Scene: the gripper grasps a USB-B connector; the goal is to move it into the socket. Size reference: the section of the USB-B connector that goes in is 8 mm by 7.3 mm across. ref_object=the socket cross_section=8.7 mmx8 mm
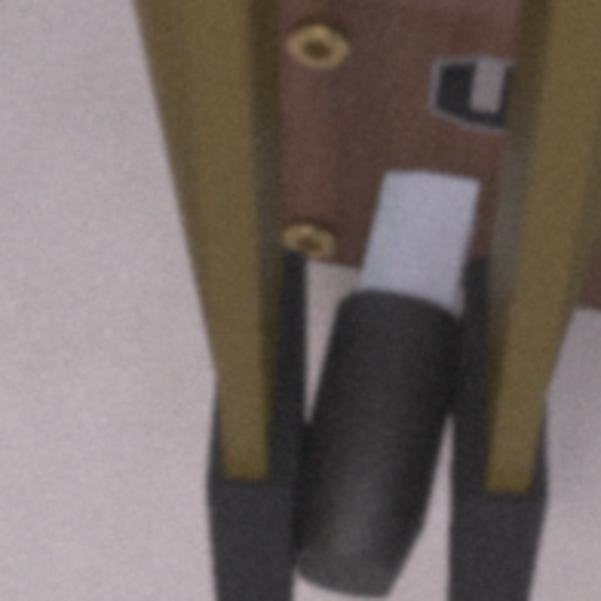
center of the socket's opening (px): (485, 94)
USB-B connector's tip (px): (432, 196)
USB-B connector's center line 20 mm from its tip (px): (378, 422)
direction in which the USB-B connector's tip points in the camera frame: [0.24, -0.91, 0.34]
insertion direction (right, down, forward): [0.21, -0.88, 0.43]
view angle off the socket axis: 53.5°
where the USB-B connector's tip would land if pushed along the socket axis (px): (451, 97)
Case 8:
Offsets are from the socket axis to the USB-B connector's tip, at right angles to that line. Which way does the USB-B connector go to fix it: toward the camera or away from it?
Toward the camera, 1.2 mm.
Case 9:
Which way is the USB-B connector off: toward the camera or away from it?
Away from the camera, 1.2 mm.
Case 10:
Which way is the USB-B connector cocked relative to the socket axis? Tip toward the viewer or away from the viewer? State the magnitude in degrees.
5.7° toward
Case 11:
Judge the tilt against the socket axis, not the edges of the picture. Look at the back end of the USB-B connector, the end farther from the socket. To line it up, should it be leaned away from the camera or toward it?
Toward it
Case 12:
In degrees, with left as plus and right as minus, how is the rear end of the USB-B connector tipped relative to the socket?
+1.7°
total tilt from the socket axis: 5.9°
